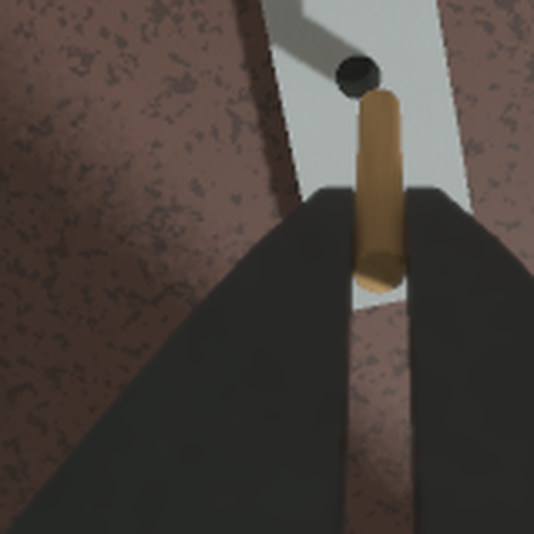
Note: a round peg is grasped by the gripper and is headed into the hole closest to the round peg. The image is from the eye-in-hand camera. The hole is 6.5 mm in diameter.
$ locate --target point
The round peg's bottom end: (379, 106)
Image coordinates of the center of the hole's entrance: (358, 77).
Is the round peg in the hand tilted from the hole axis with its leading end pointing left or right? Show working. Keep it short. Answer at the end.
Leading end at (379, 106)
30 mm back along its center line: (379, 221)
If it were straight, that would be at (403, 154)
The difference has a component of 22.8 px left
At about 9.22 px/mm, that's 22.8 / 9.22 = 2.5 mm
Its tail end leans asin(2.5 / 30) = 5° that way, so its leading end points right
=> right
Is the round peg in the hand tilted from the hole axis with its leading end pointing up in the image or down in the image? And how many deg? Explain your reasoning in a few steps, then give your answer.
Leading end at (379, 106)
30 mm back along its center line: (379, 221)
If it were straight, that would be at (403, 154)
The difference has a component of 68.8 px down in the image
At about 8.96 px/mm, that's 68.8 / 8.96 = 7.7 mm
Its tail end leans asin(7.7 / 30) = 15° that way, so its leading end points up in the image
=> up, 15 deg
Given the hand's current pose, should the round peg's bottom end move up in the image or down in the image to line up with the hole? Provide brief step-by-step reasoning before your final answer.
Leading end at (379, 106), hole at (358, 77)
Gap along the axis ≈ 6.3 mm
Pushed straight in, it lands at (375, 99)
Its miss has a component of 21.9 px down in the image
Scale that way ≈ 6.96 px/mm
Offset = 21.9 / 6.96 = 3.1 mm
=> up
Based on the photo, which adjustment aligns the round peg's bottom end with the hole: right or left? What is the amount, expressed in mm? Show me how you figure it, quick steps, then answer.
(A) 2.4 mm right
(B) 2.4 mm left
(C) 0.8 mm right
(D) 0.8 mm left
Leading end at (379, 106), hole at (358, 77)
Gap along the axis ≈ 6.3 mm
Pushed straight in, it lands at (375, 99)
Its miss has a component of 17.2 px right
Scale that way ≈ 7.04 px/mm
Offset = 17.2 / 7.04 = 2.4 mm
=> B
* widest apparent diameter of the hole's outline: 46 px
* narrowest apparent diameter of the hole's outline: 45 px
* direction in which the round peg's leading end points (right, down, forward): [0.00, -0.53, 0.85]
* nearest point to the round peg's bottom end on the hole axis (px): (361, 83)
